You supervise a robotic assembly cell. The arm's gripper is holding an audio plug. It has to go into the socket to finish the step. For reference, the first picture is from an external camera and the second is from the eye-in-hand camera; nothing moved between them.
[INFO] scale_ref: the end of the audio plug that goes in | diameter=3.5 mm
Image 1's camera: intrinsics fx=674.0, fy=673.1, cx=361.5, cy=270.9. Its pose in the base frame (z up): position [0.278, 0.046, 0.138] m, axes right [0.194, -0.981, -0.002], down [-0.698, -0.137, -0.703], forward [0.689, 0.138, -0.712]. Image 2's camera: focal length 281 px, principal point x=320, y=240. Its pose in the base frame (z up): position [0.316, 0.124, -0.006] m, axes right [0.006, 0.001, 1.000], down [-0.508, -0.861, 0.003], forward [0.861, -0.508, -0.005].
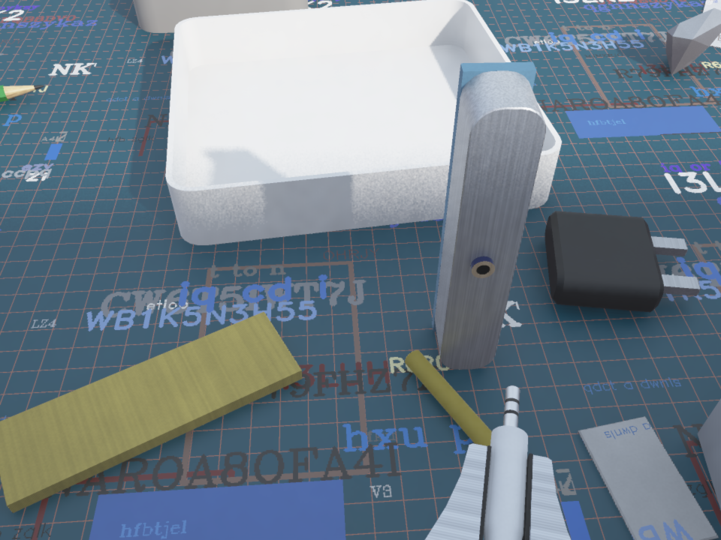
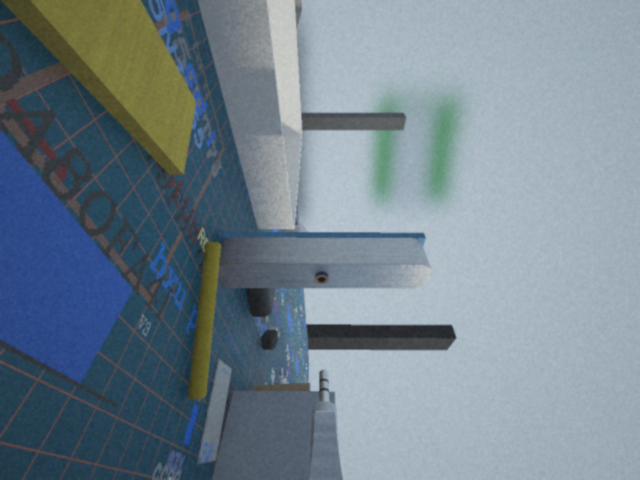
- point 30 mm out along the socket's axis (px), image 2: x=321, y=337
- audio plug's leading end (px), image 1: x=513, y=388
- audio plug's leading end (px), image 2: x=323, y=371
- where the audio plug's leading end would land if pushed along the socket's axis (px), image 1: x=485, y=267
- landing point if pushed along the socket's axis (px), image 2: x=323, y=280
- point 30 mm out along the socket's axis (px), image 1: x=500, y=349
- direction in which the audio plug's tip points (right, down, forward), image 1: [0.21, -0.69, 0.69]
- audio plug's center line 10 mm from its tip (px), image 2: x=324, y=397

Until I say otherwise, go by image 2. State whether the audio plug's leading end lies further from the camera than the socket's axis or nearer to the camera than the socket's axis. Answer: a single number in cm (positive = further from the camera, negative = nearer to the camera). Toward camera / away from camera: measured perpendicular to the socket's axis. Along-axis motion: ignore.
0.06

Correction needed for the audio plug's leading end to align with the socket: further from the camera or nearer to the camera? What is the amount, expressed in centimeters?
0.06 cm nearer
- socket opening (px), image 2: x=321, y=279
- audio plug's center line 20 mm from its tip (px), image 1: x=508, y=458
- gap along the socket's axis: 4.33 cm

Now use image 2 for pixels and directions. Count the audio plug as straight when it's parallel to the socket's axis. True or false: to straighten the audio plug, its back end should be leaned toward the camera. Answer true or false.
false
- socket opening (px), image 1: x=483, y=269

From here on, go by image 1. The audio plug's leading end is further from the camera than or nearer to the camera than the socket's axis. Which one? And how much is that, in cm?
0.06 cm nearer
